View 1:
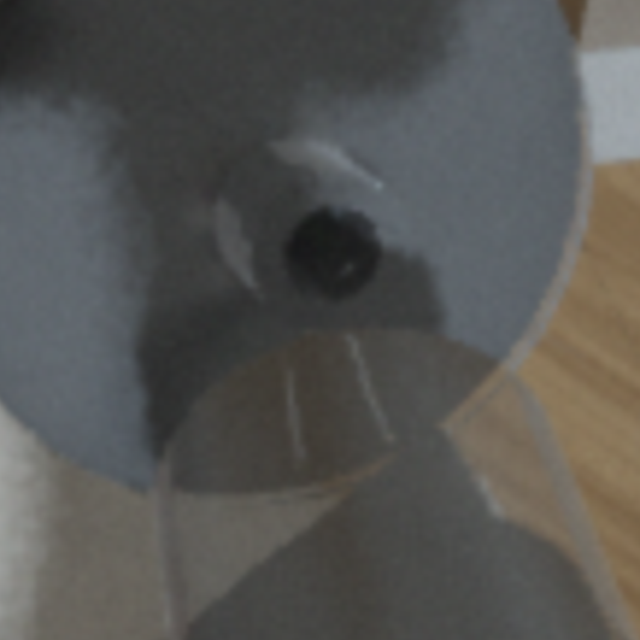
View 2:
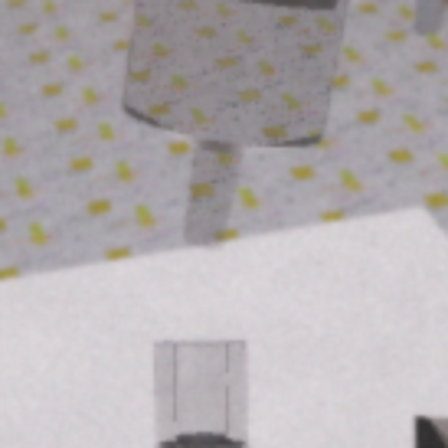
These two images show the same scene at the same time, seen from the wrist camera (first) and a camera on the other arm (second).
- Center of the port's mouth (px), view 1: [332, 254]
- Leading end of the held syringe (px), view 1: [320, 361]
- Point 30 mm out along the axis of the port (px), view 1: [470, 383]
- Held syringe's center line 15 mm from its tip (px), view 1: [358, 507]
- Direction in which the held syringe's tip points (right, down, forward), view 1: [-0.01, -0.56, 0.83]
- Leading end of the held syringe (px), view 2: [203, 244]
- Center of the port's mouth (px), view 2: [200, 342]
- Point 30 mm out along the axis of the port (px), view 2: [196, 88]
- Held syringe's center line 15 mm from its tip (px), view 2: [223, 115]
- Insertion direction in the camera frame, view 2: [0.01, 0.99, 0.12]
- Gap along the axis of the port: 0.0118 m
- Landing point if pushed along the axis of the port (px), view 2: [205, 345]
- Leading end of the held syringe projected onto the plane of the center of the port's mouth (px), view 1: [278, 313]
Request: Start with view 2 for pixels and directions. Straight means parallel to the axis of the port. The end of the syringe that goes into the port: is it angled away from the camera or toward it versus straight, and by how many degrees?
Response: Away from the camera, 15°
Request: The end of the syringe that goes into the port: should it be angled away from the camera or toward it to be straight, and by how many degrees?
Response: Toward the camera, 15°
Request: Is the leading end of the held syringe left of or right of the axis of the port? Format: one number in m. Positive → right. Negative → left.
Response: +0.0006
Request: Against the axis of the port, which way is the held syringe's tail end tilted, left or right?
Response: Right
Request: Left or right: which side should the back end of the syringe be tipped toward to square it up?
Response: Left
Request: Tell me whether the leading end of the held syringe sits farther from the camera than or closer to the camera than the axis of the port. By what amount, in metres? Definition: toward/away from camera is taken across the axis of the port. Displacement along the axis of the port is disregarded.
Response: 0.0053 m closer
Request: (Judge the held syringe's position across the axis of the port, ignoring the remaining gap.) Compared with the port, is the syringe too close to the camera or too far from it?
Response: Too close
